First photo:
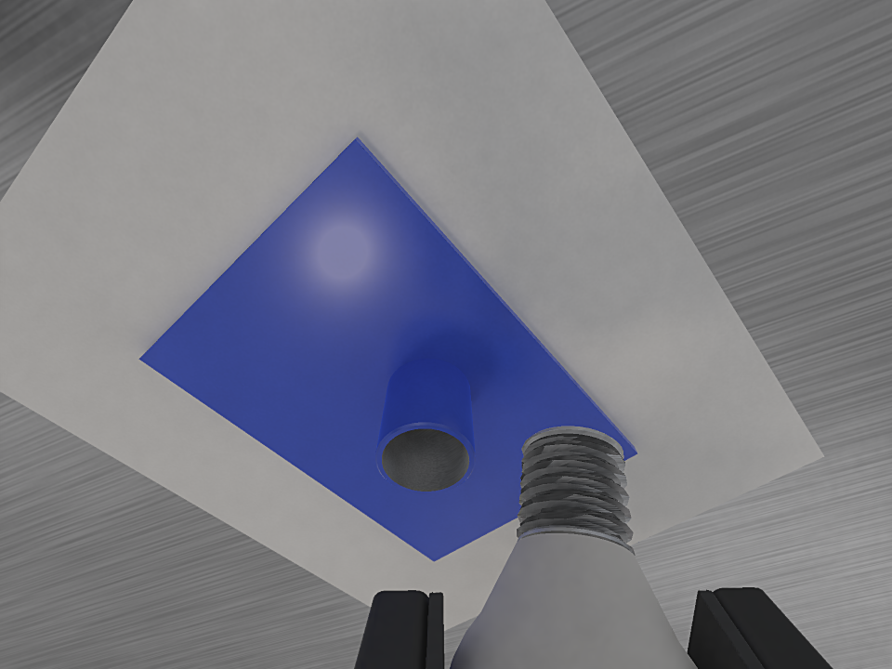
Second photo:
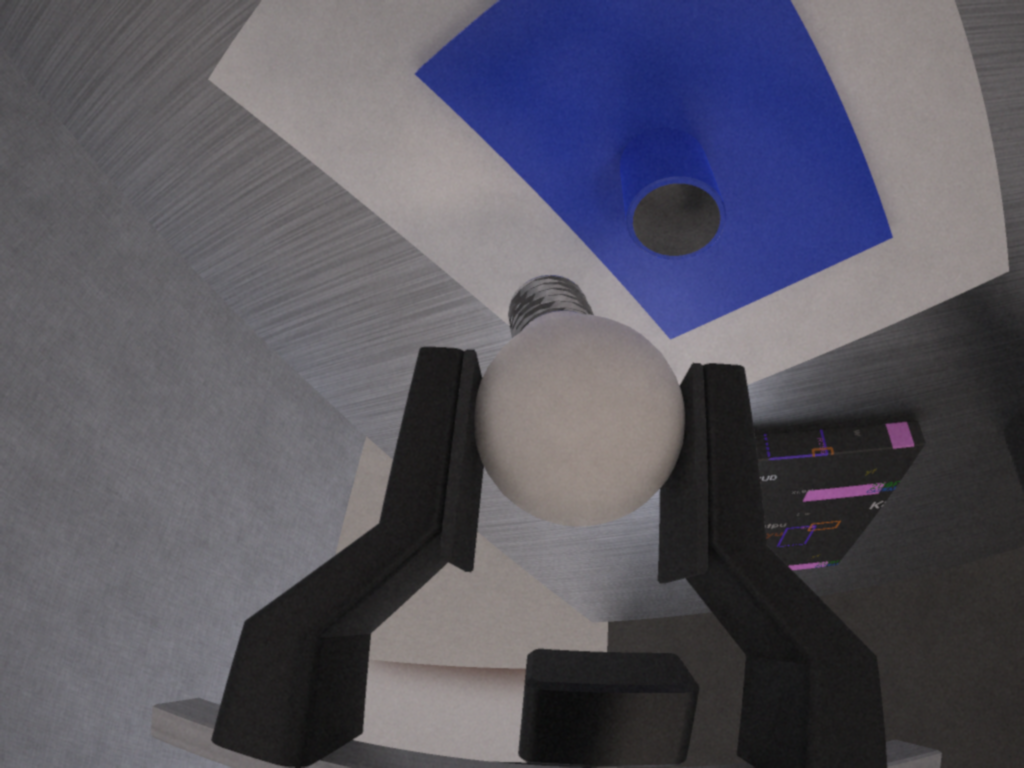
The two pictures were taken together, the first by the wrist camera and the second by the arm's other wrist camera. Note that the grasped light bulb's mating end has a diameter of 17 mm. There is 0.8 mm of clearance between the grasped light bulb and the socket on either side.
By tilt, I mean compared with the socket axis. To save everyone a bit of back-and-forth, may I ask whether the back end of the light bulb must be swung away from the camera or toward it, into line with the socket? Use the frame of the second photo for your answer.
Away

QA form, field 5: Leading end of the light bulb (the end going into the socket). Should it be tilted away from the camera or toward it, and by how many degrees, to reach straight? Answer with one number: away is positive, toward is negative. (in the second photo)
-16°

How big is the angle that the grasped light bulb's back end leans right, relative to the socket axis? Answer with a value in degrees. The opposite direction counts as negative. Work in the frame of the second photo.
12

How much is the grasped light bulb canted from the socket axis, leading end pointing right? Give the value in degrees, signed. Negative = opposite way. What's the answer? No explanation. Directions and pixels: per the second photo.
-12

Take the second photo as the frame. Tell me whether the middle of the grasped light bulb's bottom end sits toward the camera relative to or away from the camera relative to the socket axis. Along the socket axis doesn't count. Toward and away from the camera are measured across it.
away

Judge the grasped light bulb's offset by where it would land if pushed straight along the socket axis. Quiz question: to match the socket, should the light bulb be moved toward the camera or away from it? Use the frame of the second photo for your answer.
Toward it
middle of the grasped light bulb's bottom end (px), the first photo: (572, 450)
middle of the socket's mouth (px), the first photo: (425, 461)
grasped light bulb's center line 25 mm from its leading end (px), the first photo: (574, 618)
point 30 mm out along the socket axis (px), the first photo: (418, 606)
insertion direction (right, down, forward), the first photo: [0.00, -0.51, 0.86]
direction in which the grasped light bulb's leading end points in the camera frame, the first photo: [0.17, -0.73, 0.66]
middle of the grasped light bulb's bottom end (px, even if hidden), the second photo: (547, 310)
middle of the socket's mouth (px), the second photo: (676, 221)
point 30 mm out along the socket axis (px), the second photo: (698, 324)
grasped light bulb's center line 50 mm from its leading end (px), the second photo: (596, 482)
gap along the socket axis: 13 mm
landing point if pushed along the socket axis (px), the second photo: (550, 270)
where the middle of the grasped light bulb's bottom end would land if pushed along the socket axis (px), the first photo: (556, 402)

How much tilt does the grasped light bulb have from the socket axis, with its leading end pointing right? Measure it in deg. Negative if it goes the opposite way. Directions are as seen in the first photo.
12

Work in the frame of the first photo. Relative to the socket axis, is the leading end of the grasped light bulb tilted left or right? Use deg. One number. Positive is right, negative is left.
12
